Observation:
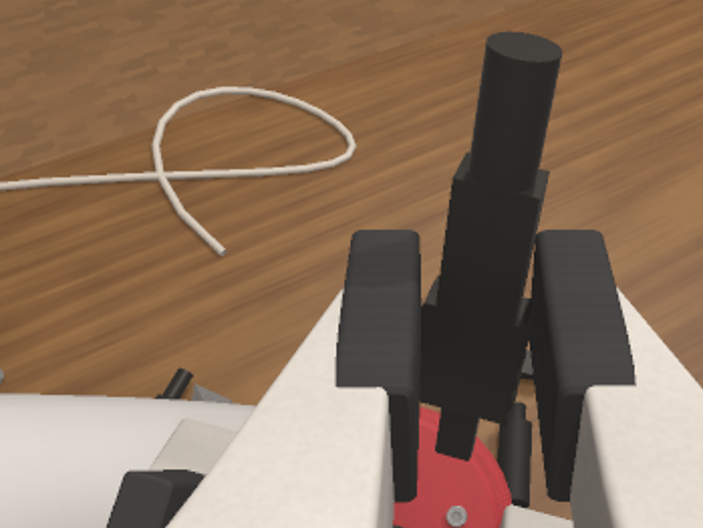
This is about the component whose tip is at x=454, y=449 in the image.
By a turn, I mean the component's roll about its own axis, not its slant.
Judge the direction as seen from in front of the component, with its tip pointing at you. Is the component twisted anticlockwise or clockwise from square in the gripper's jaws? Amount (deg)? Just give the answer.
15.3° anticlockwise
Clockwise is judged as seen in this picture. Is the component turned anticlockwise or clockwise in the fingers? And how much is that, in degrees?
15.3° clockwise
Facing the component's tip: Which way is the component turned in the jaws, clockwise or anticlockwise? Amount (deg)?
15.3° anticlockwise
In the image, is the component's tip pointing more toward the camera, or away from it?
away
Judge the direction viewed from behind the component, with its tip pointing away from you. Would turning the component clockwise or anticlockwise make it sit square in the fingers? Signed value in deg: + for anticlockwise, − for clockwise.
+15.3
